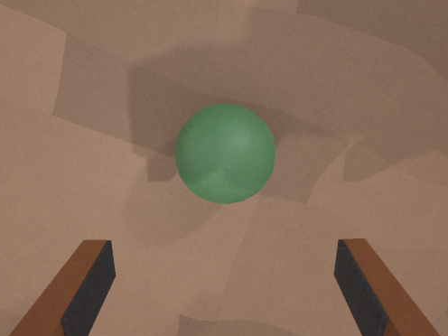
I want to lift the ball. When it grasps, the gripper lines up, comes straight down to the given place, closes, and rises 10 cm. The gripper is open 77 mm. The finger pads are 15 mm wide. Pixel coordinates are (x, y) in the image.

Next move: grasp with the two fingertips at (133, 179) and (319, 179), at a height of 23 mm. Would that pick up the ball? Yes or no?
Yes
